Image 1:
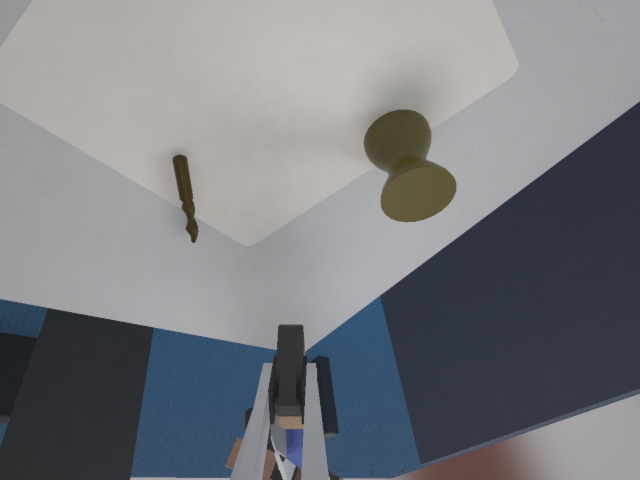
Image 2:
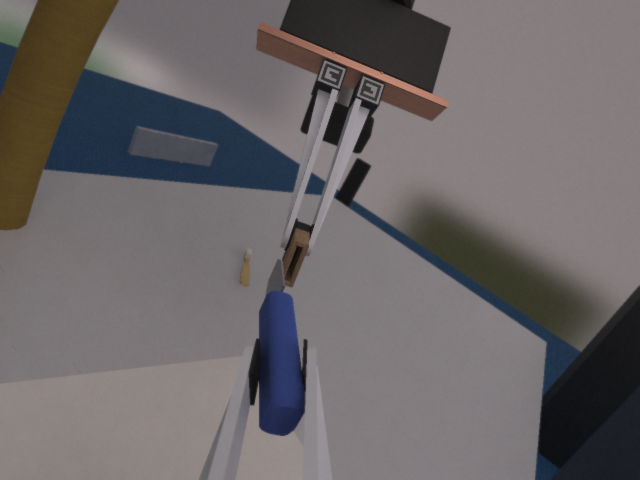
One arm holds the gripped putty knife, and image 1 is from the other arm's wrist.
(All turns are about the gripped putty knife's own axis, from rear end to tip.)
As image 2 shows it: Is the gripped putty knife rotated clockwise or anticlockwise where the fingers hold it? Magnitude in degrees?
22° clockwise
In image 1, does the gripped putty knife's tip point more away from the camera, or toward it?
Toward
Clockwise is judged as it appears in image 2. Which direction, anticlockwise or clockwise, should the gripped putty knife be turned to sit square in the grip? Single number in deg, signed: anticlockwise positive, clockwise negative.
+22
